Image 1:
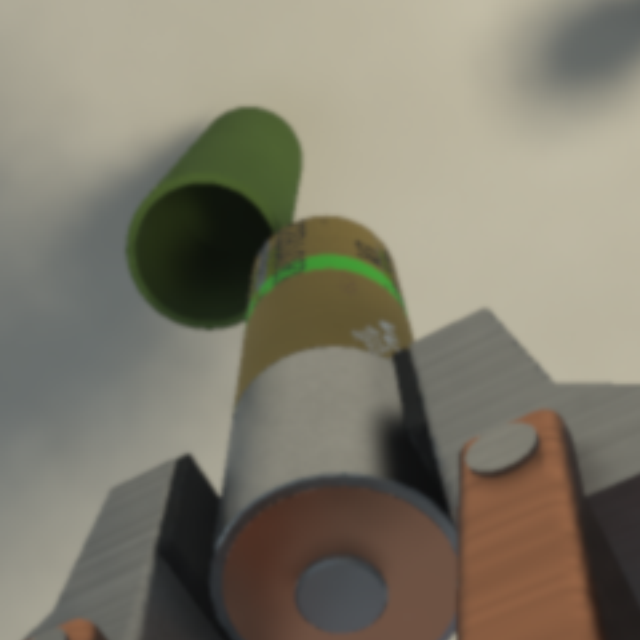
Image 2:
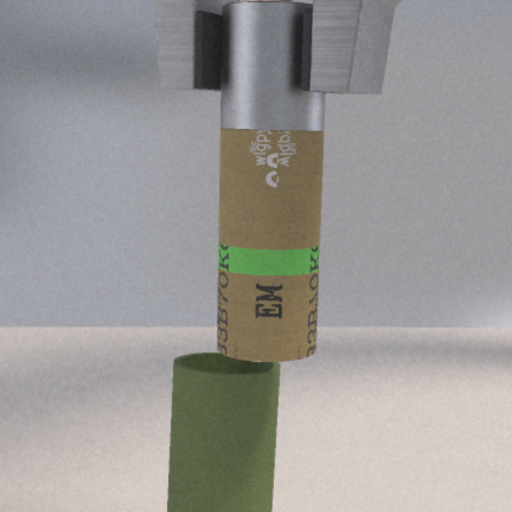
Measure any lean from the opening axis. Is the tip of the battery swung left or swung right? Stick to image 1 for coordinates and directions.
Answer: It's swung left.

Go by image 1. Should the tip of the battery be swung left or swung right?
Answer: It should be swung right.

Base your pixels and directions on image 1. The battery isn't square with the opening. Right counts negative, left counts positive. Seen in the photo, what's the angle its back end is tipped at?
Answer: -2°

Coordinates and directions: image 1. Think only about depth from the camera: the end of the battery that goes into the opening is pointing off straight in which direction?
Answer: Toward the camera

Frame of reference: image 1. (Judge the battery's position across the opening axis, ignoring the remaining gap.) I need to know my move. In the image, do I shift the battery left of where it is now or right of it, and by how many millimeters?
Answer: Left of it, 18.1 mm

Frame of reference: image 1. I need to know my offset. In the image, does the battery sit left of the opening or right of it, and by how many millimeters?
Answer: Right of it, 18.1 mm

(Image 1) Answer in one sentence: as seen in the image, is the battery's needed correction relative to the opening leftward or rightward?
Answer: Its needed correction is leftward.
